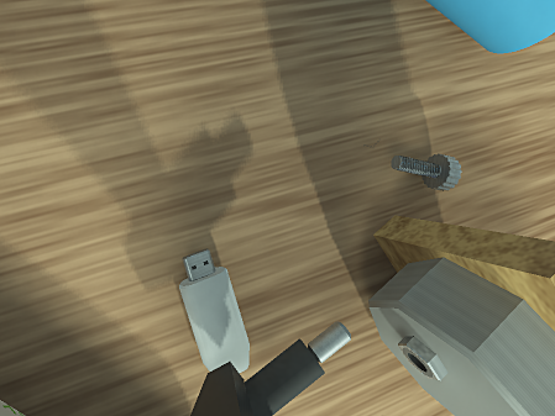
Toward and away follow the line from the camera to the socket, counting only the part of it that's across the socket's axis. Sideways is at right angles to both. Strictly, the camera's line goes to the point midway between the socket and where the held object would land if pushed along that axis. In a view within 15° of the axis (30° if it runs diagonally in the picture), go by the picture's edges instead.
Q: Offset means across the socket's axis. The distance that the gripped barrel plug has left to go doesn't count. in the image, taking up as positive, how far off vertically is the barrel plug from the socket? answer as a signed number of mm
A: +16.8 mm
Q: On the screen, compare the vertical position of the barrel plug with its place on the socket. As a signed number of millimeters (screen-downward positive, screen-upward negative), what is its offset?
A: -16.8 mm
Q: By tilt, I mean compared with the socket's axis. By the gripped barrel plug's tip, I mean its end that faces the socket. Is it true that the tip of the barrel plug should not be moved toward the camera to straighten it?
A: Yes
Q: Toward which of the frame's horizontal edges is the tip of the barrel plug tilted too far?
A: Toward the bottom edge
